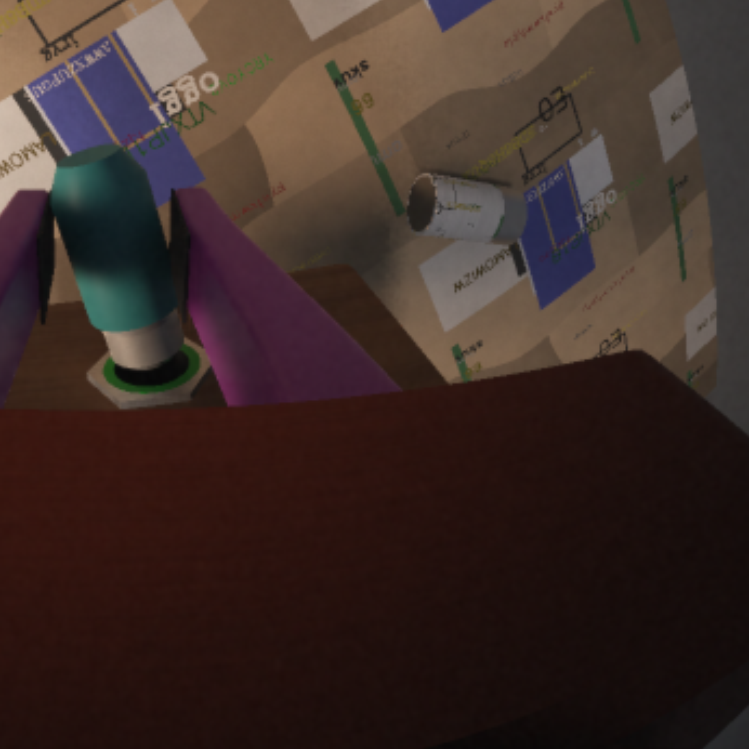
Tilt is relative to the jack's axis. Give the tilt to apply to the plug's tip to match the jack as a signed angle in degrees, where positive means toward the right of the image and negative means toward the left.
-9°

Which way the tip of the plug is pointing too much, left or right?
It points too much to the right.
